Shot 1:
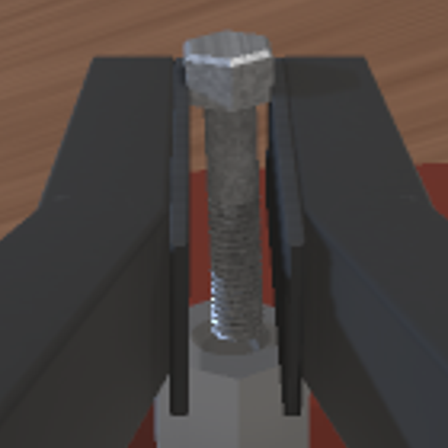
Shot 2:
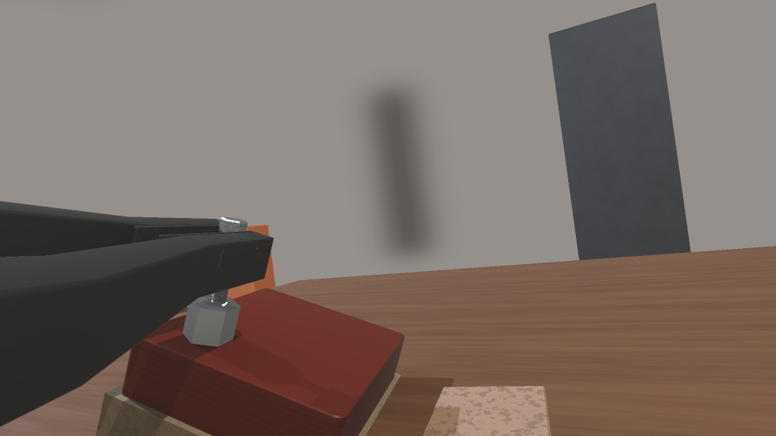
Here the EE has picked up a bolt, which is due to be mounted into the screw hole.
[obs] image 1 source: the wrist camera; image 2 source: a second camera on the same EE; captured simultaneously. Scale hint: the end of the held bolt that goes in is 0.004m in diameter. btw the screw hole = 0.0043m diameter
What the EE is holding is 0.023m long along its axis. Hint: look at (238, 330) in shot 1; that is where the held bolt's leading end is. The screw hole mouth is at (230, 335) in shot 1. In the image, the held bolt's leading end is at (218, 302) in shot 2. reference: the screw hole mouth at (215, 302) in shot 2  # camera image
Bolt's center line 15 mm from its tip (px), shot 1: (231, 150)
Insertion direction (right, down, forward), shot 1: [0.00, 0.93, 0.38]
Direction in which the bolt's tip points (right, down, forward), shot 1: [0.04, 0.93, 0.37]
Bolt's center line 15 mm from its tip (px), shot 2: (228, 249)
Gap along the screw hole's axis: 0.2 mm
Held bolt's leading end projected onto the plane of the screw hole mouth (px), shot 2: (218, 302)
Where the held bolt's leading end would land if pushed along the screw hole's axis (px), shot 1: (238, 333)
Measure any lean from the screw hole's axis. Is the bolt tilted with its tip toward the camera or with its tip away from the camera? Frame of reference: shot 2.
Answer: It's tilted 2° with its tip toward the camera.
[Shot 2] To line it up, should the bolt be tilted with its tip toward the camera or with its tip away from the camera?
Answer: Tilt it 2° with its tip away from the camera.
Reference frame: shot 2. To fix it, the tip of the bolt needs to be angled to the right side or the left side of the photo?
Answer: It needs to be angled to the left side.
